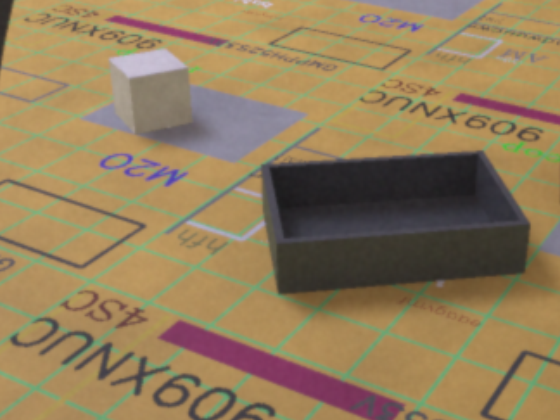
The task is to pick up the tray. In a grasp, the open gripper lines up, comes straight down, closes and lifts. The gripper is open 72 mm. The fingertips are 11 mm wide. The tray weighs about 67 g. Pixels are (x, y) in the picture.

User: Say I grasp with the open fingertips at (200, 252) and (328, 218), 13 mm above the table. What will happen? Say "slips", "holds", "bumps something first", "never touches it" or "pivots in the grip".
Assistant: holds
